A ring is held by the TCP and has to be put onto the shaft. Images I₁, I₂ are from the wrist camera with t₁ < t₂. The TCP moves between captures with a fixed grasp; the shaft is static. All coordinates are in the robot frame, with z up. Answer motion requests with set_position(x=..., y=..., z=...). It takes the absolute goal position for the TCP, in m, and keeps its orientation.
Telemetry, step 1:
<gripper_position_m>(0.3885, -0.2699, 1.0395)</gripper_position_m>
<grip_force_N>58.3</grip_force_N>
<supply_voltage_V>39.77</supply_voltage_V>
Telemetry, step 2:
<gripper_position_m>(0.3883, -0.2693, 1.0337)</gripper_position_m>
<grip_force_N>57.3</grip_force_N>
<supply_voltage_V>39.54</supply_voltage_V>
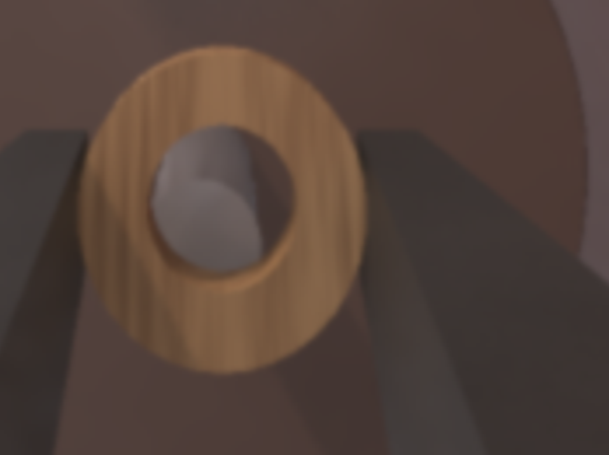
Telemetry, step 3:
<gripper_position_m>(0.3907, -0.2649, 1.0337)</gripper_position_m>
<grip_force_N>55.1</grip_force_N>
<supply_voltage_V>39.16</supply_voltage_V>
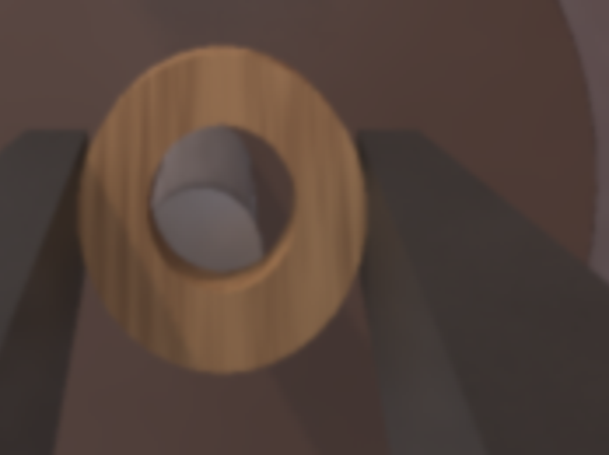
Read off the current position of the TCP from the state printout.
(0.3907, -0.2649, 1.0337)
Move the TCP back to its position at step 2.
set_position(x=0.3883, y=-0.2693, z=1.0337)
